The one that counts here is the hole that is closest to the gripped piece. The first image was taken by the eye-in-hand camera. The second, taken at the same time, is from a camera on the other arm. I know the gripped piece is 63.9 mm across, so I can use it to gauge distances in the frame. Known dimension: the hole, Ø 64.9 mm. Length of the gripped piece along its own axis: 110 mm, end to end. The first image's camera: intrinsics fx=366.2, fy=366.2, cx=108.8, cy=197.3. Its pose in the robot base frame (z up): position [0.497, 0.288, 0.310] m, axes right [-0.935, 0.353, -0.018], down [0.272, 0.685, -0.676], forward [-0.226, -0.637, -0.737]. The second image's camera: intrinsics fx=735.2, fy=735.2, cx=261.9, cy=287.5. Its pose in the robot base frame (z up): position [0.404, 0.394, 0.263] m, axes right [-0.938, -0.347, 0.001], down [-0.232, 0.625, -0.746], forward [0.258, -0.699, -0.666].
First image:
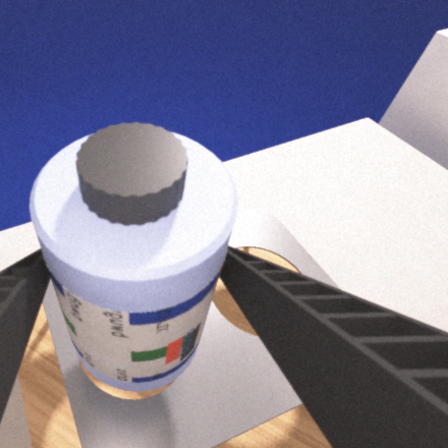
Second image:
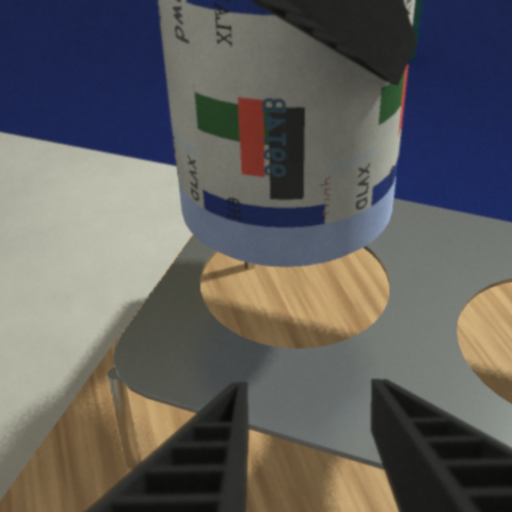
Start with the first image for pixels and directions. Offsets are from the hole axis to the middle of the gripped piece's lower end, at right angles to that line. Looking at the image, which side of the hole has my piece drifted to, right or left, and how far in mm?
Right, 1.2 mm

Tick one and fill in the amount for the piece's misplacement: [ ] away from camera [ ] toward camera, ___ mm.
Toward camera, 6.3 mm

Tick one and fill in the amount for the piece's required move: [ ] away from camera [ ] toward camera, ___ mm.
Away from camera, 6.3 mm

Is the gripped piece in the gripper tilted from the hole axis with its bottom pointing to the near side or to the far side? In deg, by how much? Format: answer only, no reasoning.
0.4° to the near side
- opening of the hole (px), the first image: [131, 337]
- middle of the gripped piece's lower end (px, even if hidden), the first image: [134, 323]
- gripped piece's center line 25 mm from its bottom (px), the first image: [134, 299]
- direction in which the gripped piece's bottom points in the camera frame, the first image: [0.06, 0.68, 0.73]
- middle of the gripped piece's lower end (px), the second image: [286, 207]
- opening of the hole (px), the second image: [294, 279]
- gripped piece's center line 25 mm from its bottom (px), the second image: [286, 133]
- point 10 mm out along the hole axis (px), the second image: [295, 257]
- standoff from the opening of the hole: 34.1 mm
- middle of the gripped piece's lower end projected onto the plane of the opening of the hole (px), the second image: [284, 289]
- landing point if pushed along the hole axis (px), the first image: [132, 348]

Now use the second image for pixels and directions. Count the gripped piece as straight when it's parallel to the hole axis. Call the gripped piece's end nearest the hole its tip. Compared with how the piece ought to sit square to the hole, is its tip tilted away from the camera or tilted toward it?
Toward it
